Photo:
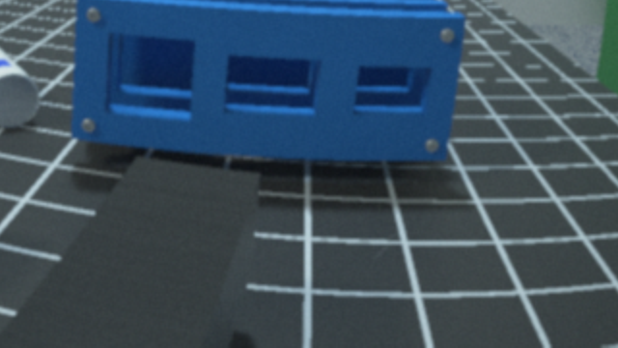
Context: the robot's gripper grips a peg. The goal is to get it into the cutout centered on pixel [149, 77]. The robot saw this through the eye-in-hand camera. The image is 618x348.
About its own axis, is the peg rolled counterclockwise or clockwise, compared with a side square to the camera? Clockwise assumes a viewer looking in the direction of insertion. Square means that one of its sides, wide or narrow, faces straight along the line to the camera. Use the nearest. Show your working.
Across its leading end, its midline runs from (141, 207) to (251, 224)
Square to the camera, that would run from (144, 193) to (247, 237)
So it's rolled about 18° counterclockwise
Answer: counterclockwise
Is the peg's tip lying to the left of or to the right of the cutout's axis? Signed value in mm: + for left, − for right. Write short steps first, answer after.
Leading end at (195, 216), cutout at (149, 77)
Gap along the axis ≈ 70.8 mm
Pushed straight in, it lands at (211, 105)
Its miss has a component of 67.1 px right
Scale that way ≈ 3.35 px/mm
Offset = 67.1 / 3.35 = 20.0 mm
Answer: -20.0
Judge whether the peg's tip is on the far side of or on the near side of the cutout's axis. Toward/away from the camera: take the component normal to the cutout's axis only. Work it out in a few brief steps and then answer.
Leading end at (195, 216), cutout at (149, 77)
Gap along the axis ≈ 70.8 mm
Pushed straight in, it lands at (211, 105)
Its miss has a component of 11.1 px to the far side
Scale that way ≈ 3.1 px/mm
Offset = 11.1 / 3.1 = 3.6 mm
Answer: far side
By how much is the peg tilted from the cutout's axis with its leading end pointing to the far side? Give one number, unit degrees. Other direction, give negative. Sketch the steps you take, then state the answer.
If it were straight, the peg would be seen about 29° from end-on
It's seen about 32° from end-on
Its tail end leans 32 - 29 = 3° to the far side, so its leading end points to the near side
Answer: -3
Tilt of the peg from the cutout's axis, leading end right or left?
right
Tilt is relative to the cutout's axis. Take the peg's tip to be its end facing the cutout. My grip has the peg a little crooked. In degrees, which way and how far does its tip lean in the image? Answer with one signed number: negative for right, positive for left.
-8°
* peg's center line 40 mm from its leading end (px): (140, 327)
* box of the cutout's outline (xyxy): [105, 32, 195, 121]
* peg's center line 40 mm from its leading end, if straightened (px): (178, 328)
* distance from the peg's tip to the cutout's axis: 20.4 mm
